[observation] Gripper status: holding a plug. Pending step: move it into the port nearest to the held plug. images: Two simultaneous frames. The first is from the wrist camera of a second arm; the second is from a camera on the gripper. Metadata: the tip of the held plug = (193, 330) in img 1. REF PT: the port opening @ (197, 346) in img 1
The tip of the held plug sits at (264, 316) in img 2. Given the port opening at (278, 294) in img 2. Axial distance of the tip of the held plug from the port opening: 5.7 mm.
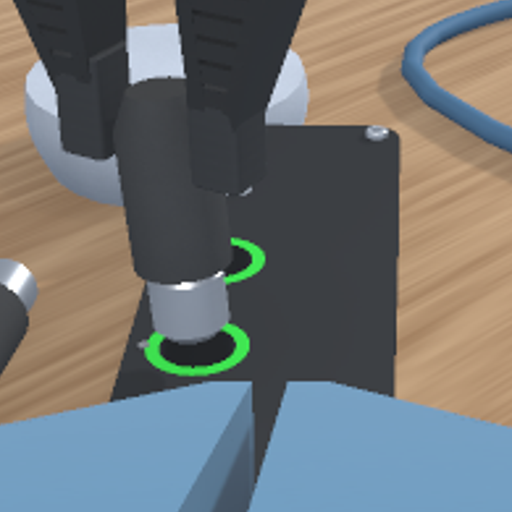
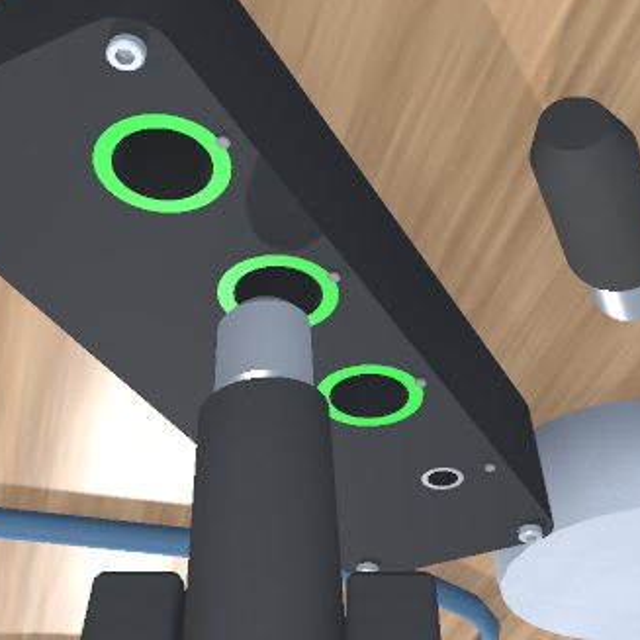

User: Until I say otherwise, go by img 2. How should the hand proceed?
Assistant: Swing the plug's tail end 5° to the left, pivoting on its leading end. Shift the plug 0.0019 m to the right and 0.0030 m away from the viewer. Then slide it straight in.
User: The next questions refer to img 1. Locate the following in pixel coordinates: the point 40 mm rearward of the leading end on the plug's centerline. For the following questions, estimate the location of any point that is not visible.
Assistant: (163, 123)
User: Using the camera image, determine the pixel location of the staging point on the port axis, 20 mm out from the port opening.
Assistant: (191, 251)
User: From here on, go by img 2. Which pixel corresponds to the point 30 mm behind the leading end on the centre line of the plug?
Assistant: (264, 559)
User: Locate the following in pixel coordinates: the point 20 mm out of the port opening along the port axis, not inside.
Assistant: (268, 429)
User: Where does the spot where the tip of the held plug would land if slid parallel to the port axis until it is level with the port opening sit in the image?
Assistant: (267, 282)
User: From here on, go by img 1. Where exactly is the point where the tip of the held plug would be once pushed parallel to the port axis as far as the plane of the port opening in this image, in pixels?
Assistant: (194, 357)
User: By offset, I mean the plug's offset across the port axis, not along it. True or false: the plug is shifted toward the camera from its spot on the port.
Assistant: True
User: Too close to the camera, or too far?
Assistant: Too close.
